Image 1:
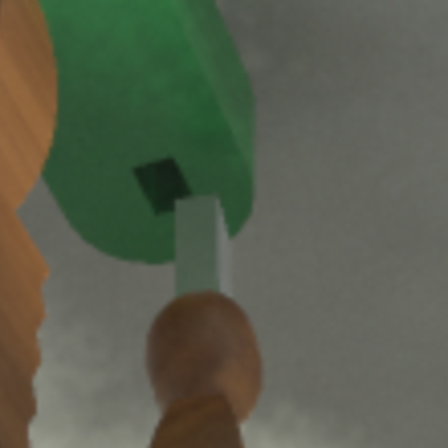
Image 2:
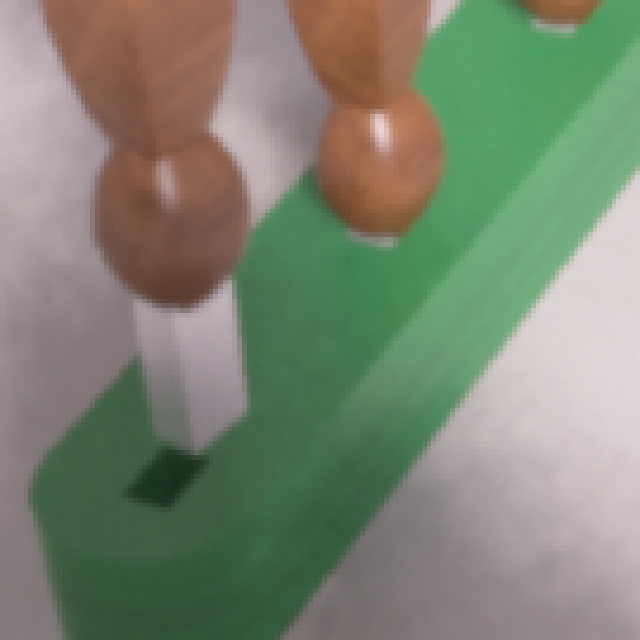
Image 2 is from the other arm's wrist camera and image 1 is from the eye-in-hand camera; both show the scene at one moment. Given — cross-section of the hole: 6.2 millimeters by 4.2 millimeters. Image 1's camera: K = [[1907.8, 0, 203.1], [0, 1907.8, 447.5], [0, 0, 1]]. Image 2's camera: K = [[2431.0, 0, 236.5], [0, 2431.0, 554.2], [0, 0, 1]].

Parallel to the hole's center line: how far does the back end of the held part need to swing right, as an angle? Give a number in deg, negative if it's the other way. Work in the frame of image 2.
-1
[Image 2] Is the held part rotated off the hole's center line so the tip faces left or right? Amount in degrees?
left, 1°
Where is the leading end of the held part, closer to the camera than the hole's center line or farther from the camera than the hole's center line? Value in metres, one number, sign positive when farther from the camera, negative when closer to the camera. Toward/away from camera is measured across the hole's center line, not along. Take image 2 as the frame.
-0.0023
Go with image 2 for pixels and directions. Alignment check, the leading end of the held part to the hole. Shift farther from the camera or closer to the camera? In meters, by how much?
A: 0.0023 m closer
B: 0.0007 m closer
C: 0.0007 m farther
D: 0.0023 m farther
D
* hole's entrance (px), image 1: (164, 186)
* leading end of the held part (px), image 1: (202, 219)
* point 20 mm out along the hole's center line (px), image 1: (158, 343)
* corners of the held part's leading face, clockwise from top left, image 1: (175, 198), (217, 192), (229, 240), (188, 247)
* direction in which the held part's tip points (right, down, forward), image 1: [-0.01, -0.74, 0.67]
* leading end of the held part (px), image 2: (201, 424)
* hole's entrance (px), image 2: (166, 477)
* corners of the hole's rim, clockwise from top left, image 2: (164, 445), (212, 459), (168, 510), (120, 496)
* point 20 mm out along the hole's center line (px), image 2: (123, 256)
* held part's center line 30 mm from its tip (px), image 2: (148, 56)
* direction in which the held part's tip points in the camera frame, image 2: [0.10, 0.74, 0.67]
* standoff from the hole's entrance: 0.0062 m
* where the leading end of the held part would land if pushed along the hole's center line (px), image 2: (212, 489)
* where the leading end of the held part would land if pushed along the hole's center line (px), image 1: (203, 174)
